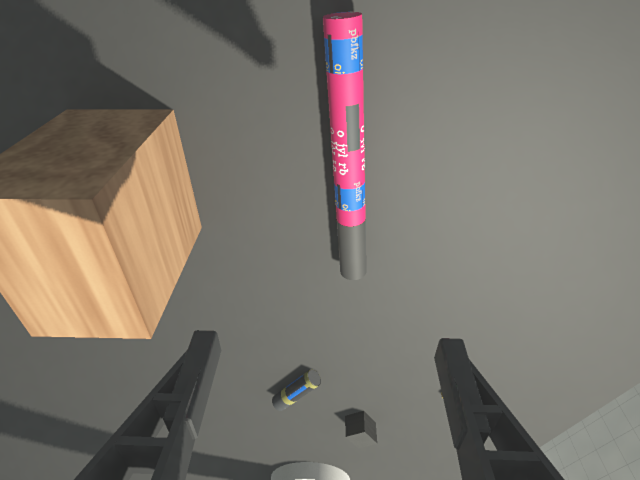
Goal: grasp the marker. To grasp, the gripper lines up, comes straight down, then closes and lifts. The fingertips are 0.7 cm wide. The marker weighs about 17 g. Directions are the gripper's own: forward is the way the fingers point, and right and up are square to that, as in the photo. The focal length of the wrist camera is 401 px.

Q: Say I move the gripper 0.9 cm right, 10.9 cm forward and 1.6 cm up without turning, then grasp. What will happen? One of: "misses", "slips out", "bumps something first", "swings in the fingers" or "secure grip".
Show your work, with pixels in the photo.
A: Open fingertips: (283, 141) and (416, 144)
Their height above the table: 0.6 cm
Way in: clear.
The fingers overlap it by 1.0 cm from their tips.
Width at the pads: 1.6 cm
Once gripped, the pads press on it head-on.
Weight: about 17 g
Center of mass: (349, 170), 1.4 cm horizontally from the middle of where it's gripped
The pads can hold that.
Answer: secure grip
